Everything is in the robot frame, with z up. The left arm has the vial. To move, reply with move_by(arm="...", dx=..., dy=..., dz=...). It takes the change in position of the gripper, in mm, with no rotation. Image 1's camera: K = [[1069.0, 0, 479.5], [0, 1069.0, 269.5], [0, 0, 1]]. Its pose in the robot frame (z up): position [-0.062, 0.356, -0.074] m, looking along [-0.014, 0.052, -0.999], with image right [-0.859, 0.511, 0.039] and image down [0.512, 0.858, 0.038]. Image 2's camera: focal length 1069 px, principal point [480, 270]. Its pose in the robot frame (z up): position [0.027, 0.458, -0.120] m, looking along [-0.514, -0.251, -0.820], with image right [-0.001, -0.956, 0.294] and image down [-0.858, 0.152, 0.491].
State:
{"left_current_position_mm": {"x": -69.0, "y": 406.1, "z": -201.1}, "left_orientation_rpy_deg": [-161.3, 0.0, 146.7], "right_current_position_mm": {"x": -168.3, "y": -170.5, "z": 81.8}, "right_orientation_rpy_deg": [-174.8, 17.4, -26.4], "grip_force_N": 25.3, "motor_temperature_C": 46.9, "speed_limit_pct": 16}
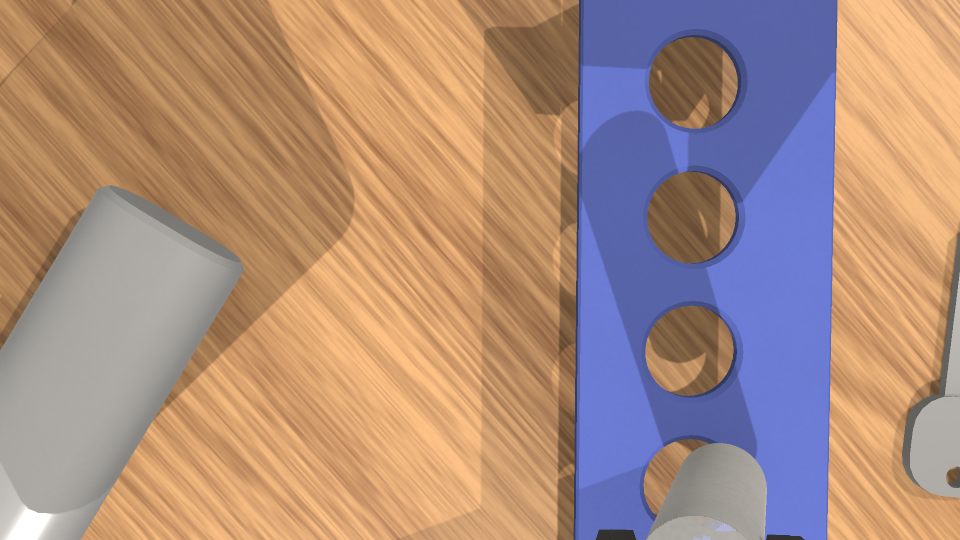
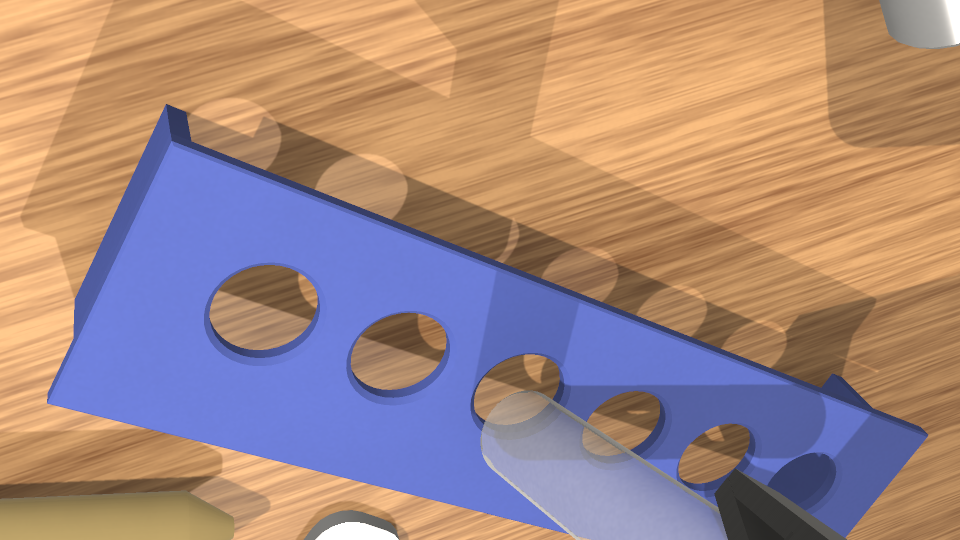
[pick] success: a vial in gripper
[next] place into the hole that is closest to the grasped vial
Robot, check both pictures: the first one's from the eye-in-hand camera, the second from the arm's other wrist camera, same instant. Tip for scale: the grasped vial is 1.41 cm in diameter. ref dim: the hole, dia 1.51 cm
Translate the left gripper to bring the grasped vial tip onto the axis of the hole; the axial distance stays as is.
move_by(arm="left", dx=4.0, dy=-1.6, dz=0.0)
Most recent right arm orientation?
[-174.8, 17.4, -26.4]
